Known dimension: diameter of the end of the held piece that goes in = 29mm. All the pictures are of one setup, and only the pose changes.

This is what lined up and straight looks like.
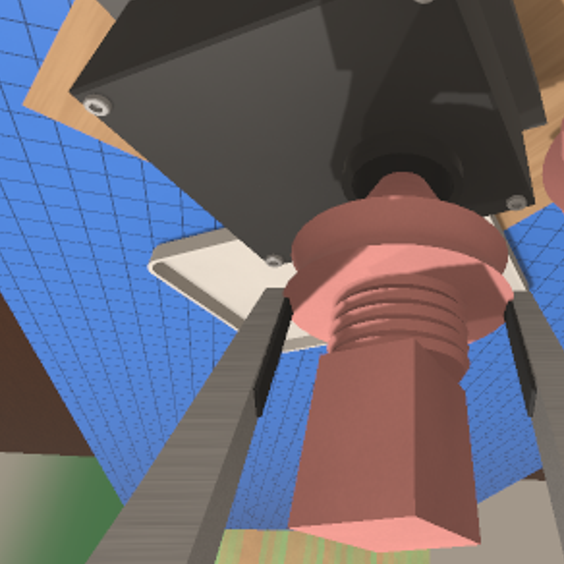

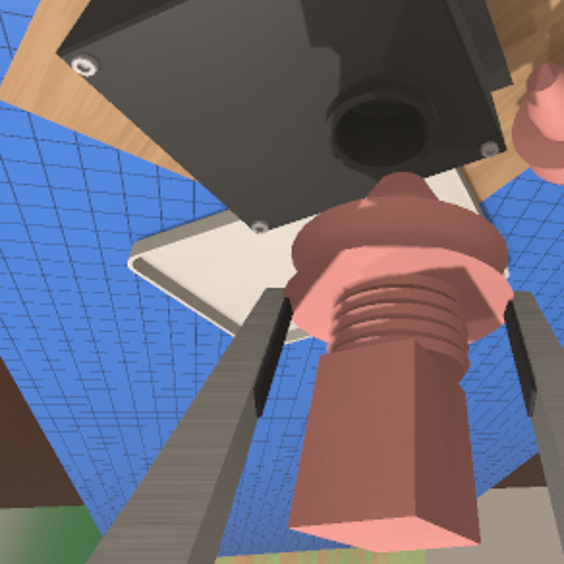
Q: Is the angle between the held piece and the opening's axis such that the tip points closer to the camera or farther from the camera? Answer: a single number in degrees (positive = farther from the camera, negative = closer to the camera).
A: -1.6
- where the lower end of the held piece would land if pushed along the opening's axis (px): [399, 144]

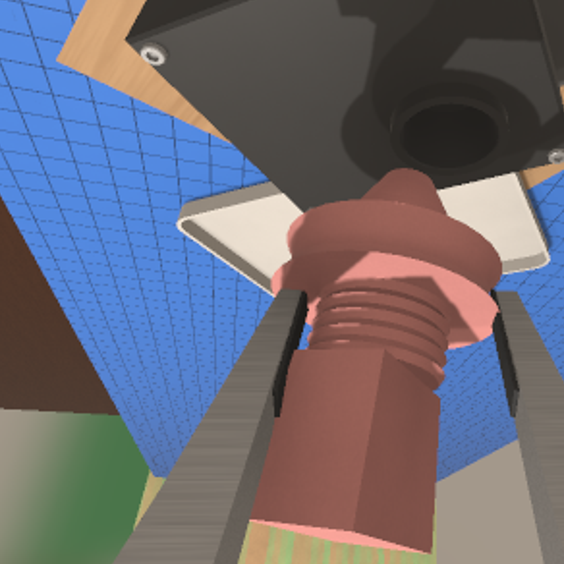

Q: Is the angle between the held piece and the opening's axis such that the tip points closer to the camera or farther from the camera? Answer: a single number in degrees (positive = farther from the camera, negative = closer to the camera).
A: -0.3
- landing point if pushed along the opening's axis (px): [409, 150]

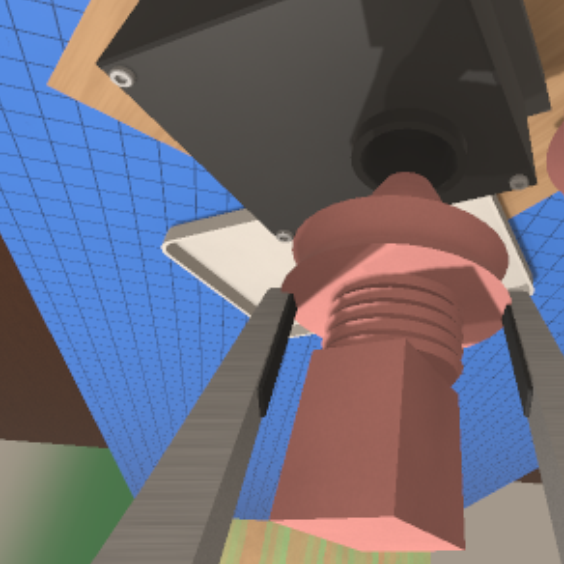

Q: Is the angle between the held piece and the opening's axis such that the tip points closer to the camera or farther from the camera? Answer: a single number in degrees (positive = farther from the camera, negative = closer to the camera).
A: 0.1
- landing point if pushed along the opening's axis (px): [408, 163]

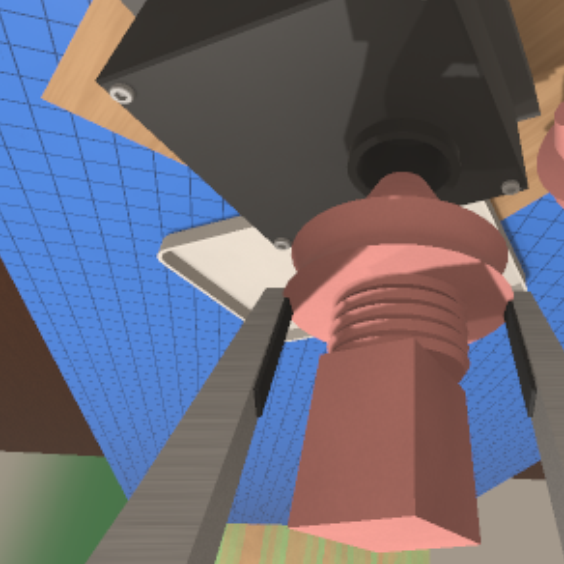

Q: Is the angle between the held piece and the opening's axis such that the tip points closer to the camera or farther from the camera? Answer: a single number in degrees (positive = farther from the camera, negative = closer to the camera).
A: 0.0
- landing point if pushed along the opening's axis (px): [403, 160]

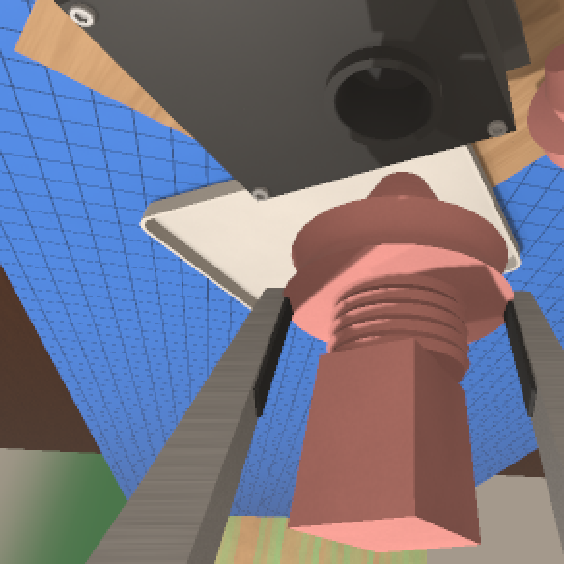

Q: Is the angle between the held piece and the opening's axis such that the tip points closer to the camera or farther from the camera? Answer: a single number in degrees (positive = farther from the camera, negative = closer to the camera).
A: 0.0
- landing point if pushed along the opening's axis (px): [404, 139]

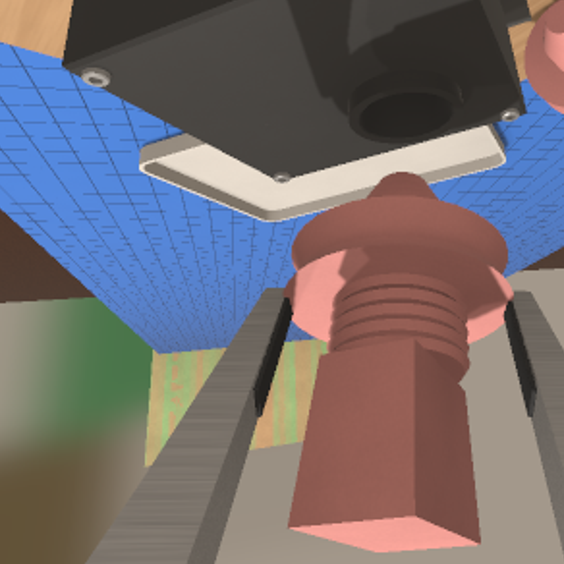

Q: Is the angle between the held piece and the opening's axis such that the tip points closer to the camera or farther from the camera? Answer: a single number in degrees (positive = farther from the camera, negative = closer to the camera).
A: 18.7
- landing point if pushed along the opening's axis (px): [395, 120]

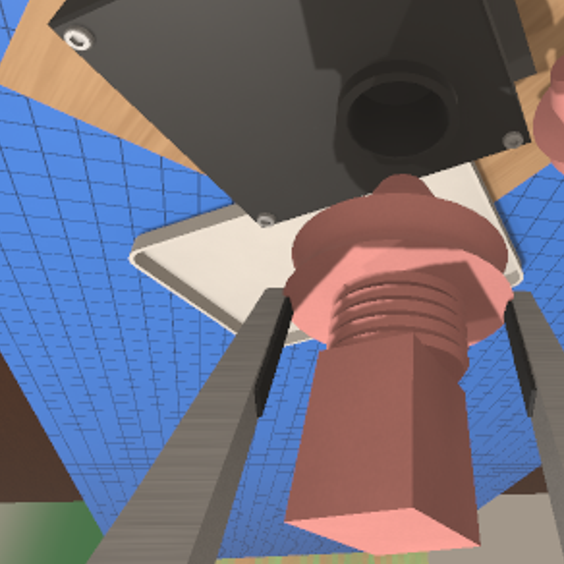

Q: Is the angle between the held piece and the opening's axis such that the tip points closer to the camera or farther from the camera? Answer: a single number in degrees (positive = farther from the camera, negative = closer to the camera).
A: 0.3
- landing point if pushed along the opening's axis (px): [401, 162]
